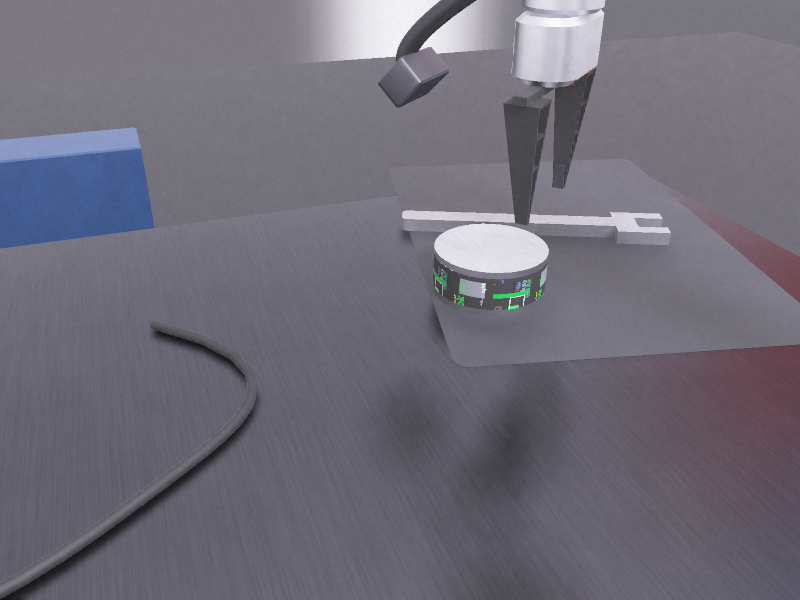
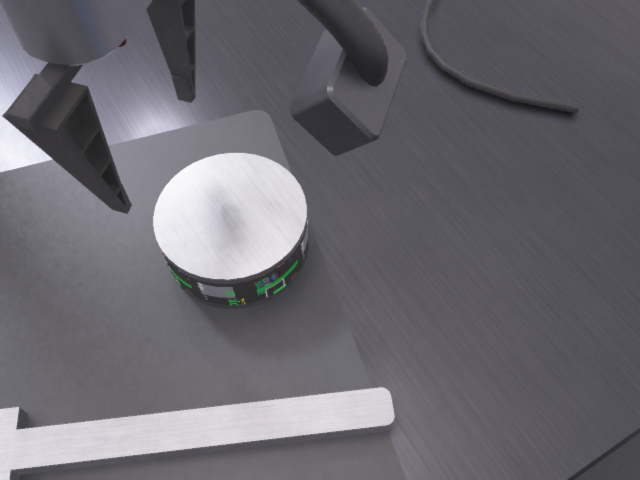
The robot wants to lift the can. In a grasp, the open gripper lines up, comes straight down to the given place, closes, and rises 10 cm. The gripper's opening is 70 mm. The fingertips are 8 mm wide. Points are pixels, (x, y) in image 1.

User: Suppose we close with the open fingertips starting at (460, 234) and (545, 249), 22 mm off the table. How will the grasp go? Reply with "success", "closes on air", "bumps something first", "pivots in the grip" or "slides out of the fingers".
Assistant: slides out of the fingers
